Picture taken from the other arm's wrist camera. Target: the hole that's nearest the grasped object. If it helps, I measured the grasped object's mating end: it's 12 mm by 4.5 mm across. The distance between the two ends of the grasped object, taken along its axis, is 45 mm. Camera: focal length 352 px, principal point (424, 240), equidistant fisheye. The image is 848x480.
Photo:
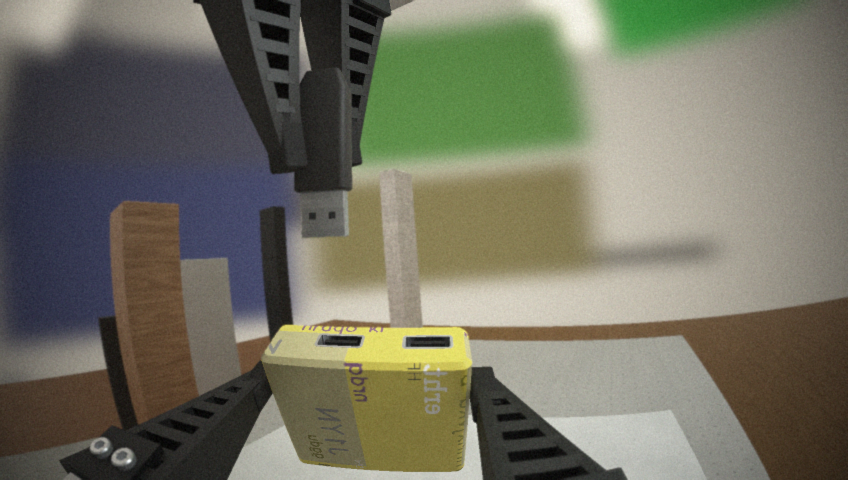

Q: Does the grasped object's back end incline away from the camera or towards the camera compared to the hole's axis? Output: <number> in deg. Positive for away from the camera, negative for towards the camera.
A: 14
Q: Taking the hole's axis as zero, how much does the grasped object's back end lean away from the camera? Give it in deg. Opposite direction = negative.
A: 14
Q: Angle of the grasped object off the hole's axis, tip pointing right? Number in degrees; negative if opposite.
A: -4
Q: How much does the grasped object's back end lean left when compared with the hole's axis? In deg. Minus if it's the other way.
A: -4
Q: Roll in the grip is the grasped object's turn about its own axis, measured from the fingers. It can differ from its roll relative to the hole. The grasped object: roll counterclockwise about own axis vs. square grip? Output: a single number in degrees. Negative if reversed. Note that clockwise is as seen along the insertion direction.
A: 31
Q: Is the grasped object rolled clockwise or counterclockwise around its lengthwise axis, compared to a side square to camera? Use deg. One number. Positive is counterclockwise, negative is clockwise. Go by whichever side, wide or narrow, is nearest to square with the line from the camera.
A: -16
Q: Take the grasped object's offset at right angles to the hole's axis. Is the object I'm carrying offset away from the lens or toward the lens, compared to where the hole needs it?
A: It's offset away from the lens.
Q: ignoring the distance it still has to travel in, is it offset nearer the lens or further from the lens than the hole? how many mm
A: further from the lens, 4.5 mm
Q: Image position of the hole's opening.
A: (339, 340)
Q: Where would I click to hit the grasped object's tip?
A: (325, 237)
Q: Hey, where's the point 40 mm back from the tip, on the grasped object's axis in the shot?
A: (323, 90)
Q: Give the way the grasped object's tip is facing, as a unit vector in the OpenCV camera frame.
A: [0.03, 1.00, 0.08]
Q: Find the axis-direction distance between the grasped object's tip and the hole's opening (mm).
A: 29.7 mm
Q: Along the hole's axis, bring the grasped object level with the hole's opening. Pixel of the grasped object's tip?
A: (339, 332)
